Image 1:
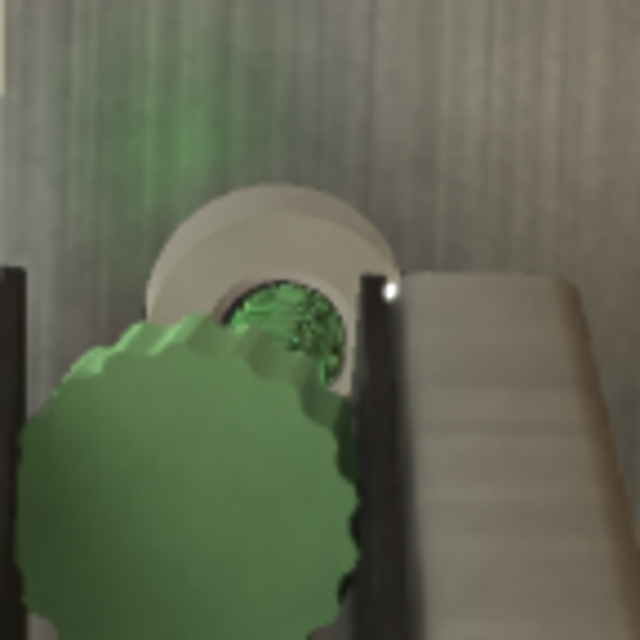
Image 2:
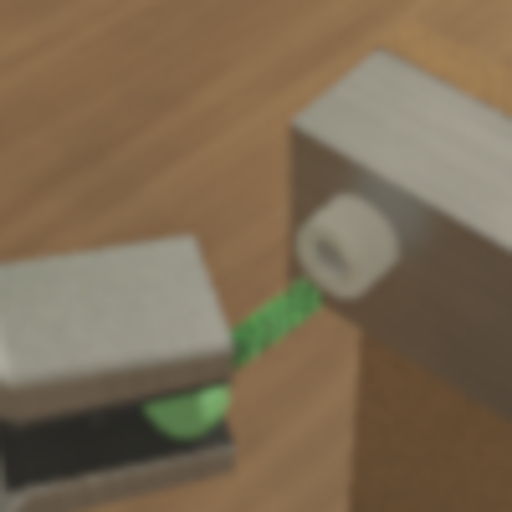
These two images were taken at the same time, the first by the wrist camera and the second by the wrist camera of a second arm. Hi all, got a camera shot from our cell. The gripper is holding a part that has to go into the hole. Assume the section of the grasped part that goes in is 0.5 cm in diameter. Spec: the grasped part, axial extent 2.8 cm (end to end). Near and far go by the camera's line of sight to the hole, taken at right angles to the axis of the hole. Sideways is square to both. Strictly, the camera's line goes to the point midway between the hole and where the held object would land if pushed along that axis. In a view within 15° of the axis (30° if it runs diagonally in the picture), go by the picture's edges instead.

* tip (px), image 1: (287, 340)
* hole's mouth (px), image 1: (282, 349)
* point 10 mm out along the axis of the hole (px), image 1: (291, 403)
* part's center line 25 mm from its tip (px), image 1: (193, 497)
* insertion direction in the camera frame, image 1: [-0.01, -0.08, 1.00]
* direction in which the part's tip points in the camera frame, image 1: [0.15, -0.08, 0.99]
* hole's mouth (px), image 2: (329, 262)
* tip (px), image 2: (309, 295)
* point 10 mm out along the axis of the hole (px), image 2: (282, 304)
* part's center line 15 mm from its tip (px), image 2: (237, 347)
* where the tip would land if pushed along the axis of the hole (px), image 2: (340, 268)
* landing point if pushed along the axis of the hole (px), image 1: (282, 309)
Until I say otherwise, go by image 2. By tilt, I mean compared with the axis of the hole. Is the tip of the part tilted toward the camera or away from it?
away
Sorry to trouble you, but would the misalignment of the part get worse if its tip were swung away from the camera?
Yes
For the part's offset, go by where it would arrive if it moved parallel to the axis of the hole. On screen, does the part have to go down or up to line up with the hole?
Up
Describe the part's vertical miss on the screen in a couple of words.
Too far down
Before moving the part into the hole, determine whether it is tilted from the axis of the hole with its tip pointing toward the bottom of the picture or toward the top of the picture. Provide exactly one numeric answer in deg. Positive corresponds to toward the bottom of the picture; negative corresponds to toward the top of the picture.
+4.6
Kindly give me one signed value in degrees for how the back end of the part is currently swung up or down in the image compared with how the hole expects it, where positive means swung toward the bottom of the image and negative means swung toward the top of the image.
-4.6°
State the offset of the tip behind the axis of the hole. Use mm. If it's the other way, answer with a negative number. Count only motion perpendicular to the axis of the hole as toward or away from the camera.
-1
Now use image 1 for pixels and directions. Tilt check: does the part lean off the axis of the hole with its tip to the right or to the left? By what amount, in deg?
right, 9.6°
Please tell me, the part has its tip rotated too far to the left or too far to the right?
Too far to the right.
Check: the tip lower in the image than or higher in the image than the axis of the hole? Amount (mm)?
higher, 2 mm
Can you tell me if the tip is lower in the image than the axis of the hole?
no
